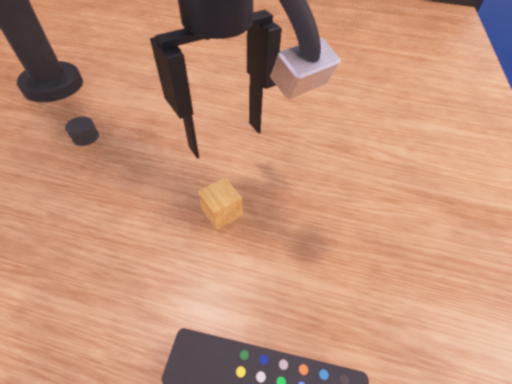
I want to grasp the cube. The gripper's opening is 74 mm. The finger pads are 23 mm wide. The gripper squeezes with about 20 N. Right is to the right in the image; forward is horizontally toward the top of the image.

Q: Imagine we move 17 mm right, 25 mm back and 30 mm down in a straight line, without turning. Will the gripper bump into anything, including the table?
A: Yes.
